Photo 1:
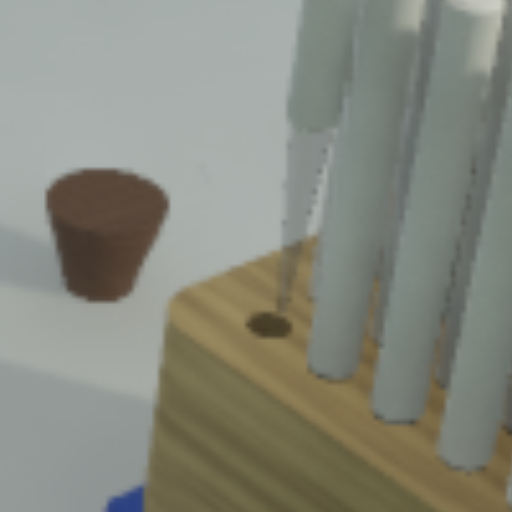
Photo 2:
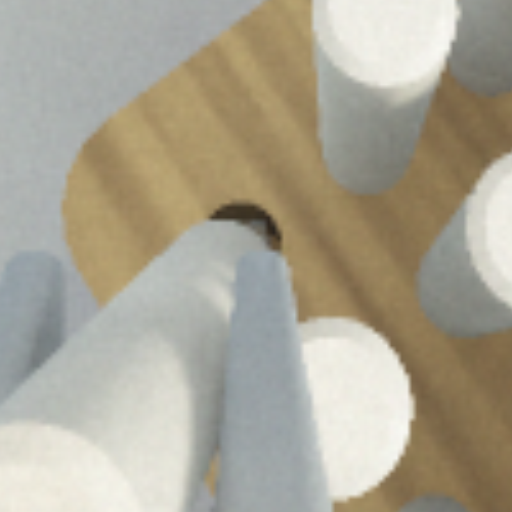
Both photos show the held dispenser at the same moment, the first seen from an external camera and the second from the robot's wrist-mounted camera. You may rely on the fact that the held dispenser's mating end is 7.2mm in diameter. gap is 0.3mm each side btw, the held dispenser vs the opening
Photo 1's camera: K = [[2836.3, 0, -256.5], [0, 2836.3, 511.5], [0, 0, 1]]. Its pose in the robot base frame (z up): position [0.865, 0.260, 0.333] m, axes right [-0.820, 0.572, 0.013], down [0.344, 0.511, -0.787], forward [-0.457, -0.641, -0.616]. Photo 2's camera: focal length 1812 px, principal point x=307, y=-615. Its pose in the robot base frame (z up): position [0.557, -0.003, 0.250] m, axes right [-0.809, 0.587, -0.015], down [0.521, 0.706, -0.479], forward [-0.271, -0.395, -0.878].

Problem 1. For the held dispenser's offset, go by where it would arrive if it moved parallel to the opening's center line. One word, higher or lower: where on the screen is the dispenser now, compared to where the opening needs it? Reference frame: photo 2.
higher
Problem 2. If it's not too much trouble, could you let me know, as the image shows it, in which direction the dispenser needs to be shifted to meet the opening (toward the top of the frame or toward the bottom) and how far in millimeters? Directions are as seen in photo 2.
Toward the bottom of the frame, 1.5 mm
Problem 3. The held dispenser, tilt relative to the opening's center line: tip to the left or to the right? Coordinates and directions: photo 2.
Right
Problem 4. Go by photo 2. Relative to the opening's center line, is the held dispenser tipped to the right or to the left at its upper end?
Left
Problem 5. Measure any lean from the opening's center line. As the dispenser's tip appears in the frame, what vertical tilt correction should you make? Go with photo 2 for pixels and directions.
Tip tilted down
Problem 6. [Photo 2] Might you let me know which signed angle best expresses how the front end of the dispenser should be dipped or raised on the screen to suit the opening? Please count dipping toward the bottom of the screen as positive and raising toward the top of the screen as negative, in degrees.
+9°
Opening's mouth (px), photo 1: x=269, y=326
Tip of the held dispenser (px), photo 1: x=281, y=311
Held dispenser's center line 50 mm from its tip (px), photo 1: x=318, y=79
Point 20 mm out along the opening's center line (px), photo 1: x=285, y=226
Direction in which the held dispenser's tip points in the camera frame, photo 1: [0.02, 0.68, 0.73]
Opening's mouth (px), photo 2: x=240, y=247
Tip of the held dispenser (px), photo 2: x=259, y=227
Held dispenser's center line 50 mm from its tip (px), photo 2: x=209, y=299
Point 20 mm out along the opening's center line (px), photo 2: x=229, y=232
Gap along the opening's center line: 0.20 cm
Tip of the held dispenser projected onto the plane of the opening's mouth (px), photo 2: x=260, y=229
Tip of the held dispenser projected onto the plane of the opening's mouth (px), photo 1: x=279, y=321
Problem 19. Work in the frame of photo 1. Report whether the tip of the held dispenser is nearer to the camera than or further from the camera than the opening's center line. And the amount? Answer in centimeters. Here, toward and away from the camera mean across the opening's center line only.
Further, 0.19 cm
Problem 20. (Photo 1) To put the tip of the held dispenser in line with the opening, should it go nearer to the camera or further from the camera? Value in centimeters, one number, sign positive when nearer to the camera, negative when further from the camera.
0.19
